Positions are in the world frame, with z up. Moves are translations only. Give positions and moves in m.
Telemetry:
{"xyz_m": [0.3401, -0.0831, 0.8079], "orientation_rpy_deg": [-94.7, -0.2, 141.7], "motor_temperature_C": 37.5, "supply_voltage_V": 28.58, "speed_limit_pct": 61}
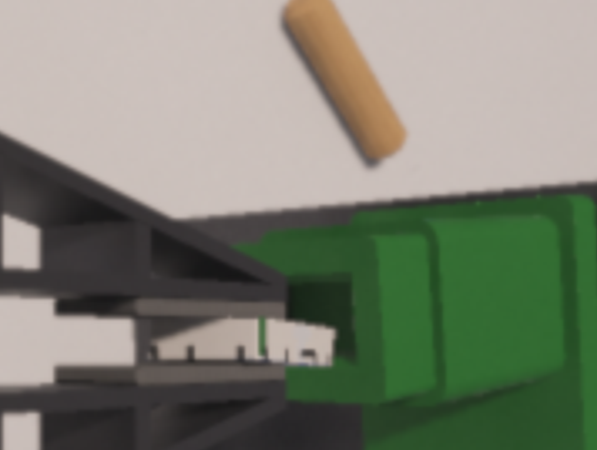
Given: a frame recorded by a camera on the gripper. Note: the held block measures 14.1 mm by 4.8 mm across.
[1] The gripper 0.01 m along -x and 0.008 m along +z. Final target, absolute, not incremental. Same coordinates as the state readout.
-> [0.3301, -0.0831, 0.8159]
